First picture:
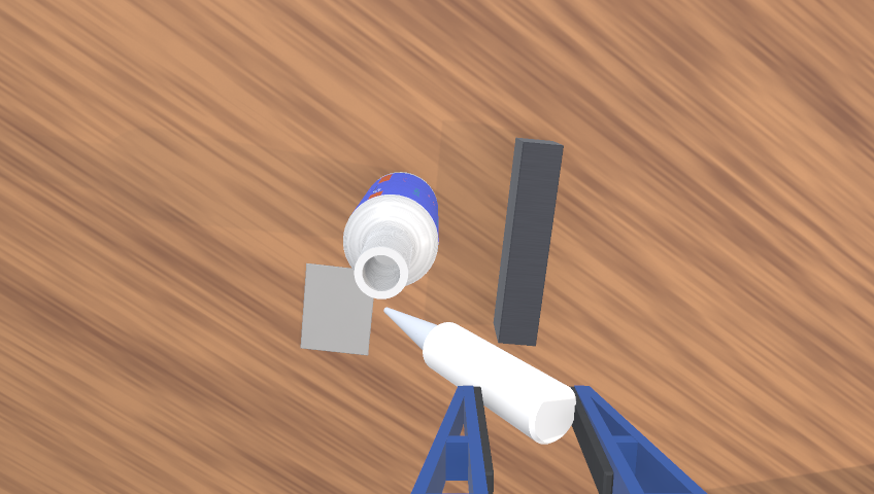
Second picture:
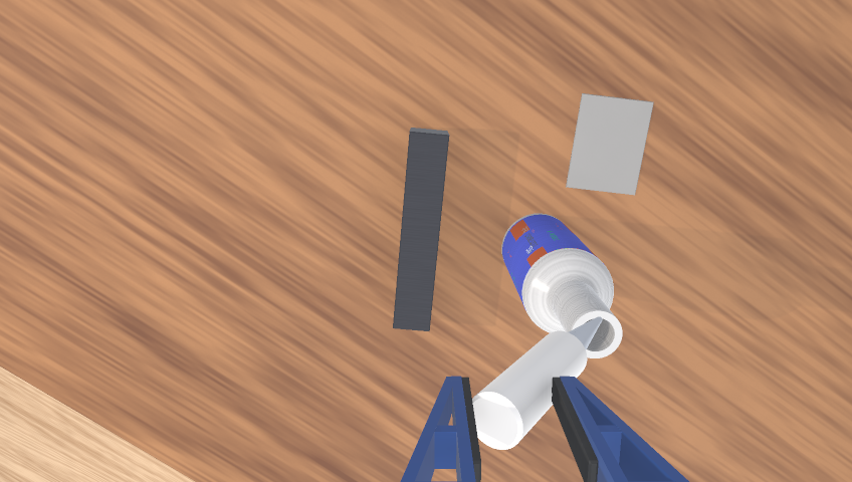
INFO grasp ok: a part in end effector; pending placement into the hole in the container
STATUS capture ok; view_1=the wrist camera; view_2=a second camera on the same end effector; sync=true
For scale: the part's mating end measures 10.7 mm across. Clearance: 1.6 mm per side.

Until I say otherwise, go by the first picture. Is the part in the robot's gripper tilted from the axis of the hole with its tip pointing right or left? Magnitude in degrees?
left, 31.4°

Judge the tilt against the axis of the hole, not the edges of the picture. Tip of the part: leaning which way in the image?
Left

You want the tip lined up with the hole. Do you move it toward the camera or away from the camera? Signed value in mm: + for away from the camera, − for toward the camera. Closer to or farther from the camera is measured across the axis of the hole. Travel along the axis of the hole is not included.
-9.5

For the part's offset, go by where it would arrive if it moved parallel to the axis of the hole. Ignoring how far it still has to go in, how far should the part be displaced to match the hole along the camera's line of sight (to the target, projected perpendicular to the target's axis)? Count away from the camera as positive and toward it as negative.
-9.5 mm

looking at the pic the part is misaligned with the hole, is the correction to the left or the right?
to the left

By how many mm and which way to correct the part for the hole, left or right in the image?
5.3 mm left

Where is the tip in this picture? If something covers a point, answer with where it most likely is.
[386, 310]

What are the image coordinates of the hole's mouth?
[381, 273]

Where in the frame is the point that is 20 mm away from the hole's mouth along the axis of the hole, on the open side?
[376, 289]

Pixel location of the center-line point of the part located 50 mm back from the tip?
[467, 360]

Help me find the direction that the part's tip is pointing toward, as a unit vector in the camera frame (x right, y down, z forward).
[-0.54, -0.21, 0.82]

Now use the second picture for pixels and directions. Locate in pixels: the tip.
[599, 319]

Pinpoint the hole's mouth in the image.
[596, 335]

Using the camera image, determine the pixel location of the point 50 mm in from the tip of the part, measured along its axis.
[548, 368]

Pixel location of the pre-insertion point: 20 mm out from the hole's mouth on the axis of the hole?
[611, 356]

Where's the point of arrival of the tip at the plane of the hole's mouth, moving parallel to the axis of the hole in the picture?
[591, 309]

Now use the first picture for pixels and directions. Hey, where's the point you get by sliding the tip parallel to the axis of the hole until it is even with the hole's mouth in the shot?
[388, 300]

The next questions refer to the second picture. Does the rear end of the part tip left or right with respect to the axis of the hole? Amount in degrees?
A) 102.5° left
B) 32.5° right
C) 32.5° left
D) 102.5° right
C

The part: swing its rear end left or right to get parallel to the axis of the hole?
right

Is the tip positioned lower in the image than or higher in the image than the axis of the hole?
higher

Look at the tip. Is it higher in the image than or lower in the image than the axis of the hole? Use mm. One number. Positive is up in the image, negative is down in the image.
10.6
